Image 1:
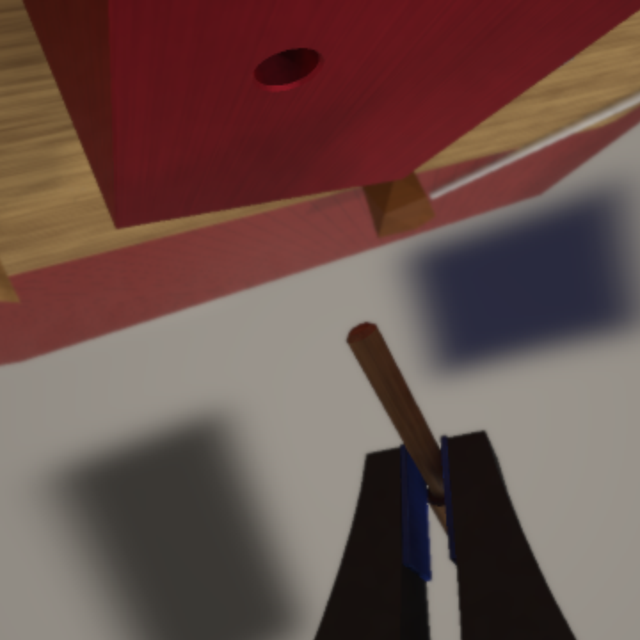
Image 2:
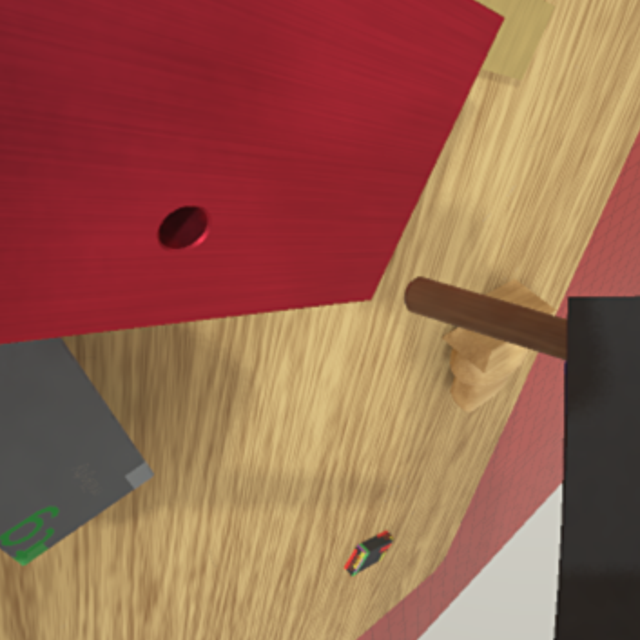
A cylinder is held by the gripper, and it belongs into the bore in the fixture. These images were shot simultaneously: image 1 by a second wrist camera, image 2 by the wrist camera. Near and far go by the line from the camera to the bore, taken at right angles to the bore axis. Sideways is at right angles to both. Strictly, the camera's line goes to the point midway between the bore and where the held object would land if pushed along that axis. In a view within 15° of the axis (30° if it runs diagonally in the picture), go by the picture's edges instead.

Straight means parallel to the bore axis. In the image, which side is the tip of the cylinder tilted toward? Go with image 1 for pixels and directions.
Left
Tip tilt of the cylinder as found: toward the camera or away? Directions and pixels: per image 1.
As found, the tip is tilted 17° toward the camera.
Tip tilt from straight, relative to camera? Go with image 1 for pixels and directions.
17° toward the camera.
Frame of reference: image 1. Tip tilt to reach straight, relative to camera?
17° away from the camera.
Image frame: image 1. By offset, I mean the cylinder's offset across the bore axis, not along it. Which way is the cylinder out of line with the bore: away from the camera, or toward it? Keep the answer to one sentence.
It is out of line away from the camera.
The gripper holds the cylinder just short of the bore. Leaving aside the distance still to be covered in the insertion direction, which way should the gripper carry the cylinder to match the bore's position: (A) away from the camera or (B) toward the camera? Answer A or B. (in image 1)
B
